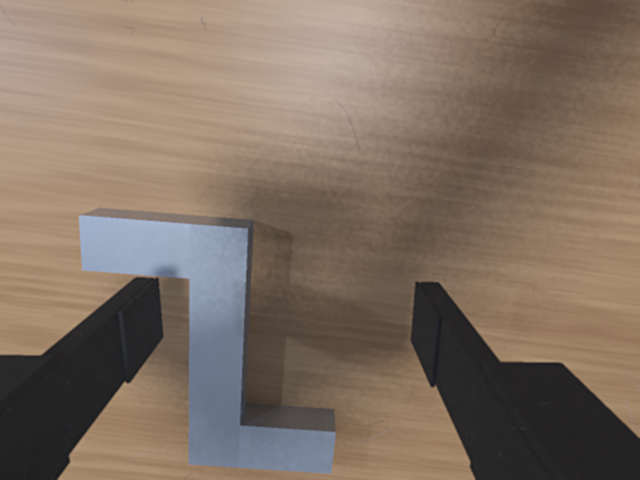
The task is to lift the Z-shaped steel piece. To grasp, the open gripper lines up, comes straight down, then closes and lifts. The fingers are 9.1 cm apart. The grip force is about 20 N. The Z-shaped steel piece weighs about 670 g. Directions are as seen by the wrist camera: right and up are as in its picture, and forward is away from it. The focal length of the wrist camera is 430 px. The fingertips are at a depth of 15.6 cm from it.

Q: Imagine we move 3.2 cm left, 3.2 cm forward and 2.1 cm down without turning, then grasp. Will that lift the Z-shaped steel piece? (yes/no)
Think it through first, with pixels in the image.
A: Open fingertips: (114, 345) and (322, 348)
Their height above the table: 2.0 cm
Way in: clear.
Between the pads: nothing. They close 0.3 cm short of it.
Answer: no

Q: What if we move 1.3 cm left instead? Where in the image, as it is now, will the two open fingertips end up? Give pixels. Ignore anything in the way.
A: (124, 307) and (375, 311)

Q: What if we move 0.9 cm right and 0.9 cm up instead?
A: (185, 281) and (436, 285)

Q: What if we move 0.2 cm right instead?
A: (165, 308) and (416, 312)

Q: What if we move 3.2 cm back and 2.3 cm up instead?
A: (121, 246) and (436, 252)

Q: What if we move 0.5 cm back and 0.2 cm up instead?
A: (156, 305) and (415, 309)
